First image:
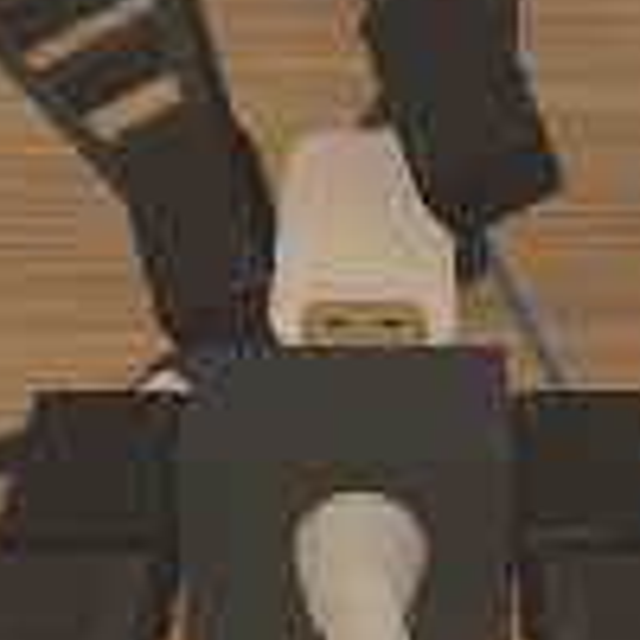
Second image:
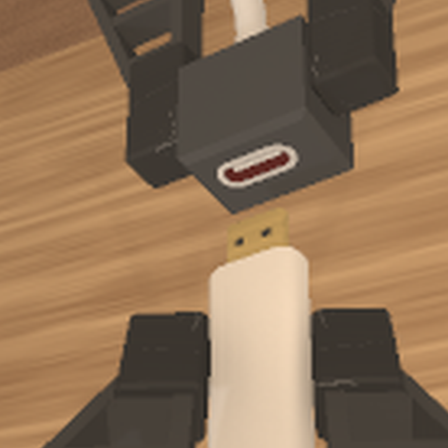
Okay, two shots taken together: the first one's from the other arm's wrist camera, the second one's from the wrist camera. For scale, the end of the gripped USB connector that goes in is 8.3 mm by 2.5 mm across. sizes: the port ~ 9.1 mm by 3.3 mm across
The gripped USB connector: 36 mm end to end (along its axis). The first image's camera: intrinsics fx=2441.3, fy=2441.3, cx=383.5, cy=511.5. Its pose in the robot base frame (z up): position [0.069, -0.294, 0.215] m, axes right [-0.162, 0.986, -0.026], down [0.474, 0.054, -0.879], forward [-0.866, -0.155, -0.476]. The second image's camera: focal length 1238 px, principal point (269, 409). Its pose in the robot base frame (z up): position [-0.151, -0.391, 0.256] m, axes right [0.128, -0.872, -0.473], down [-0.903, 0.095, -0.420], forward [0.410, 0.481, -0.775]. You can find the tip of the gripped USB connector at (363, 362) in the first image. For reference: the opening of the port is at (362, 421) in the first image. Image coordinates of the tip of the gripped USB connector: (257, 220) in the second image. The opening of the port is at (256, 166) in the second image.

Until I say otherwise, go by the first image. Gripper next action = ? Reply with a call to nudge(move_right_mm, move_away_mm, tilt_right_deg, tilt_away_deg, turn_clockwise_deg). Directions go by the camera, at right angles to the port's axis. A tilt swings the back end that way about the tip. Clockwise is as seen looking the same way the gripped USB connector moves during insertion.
nudge(0.0, 0.0, 0, 0, 0)
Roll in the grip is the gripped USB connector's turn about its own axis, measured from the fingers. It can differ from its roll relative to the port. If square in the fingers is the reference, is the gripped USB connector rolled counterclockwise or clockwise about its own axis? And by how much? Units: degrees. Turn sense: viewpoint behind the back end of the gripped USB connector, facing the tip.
29 deg counterclockwise
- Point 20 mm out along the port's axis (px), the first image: (364, 290)
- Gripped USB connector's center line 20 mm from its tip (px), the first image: (364, 243)
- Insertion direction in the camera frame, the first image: [0.00, 0.47, -0.88]
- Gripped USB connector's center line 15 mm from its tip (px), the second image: (259, 325)
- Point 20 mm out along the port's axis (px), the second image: (258, 300)
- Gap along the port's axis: 0.0084 m
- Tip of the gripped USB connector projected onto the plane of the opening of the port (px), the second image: (256, 166)
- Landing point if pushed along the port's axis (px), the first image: (362, 421)
